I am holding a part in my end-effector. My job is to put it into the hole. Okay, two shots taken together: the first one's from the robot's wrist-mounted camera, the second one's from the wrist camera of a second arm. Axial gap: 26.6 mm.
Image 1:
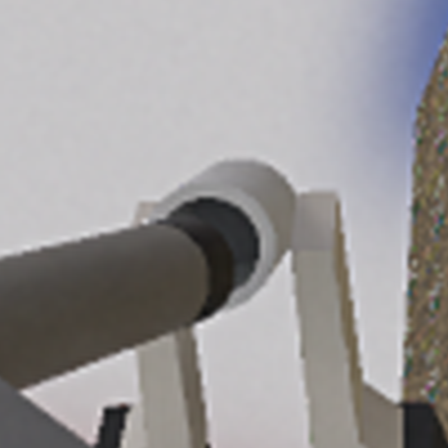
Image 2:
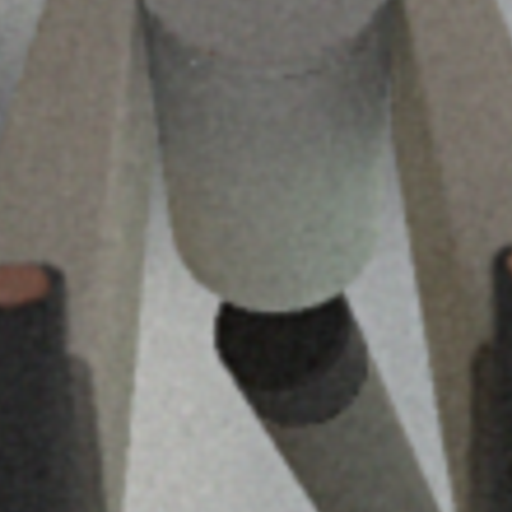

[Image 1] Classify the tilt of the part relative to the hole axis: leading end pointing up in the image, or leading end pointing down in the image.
down
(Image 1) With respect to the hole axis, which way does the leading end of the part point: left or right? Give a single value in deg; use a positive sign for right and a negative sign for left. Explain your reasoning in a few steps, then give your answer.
Leading end at x=184, y=270
50 mm back along its center line: x=62, y=307
If it were straight, that would be at x=130, y=323
The difference has a component of 69.7 px left
At about 6.86 px/mm, that's 69.7 / 6.86 = 10.2 mm
Its tail end leans asin(10.2 / 50) = 12° that way, so its leading end points right
Final answer: 12
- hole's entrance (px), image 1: x=207, y=248
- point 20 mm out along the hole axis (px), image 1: x=190, y=264
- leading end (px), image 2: x=279, y=322
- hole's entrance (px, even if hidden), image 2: x=275, y=217
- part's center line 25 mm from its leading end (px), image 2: x=317, y=392
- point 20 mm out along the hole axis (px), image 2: x=279, y=298
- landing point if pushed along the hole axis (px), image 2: x=275, y=217
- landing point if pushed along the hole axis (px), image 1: x=207, y=248
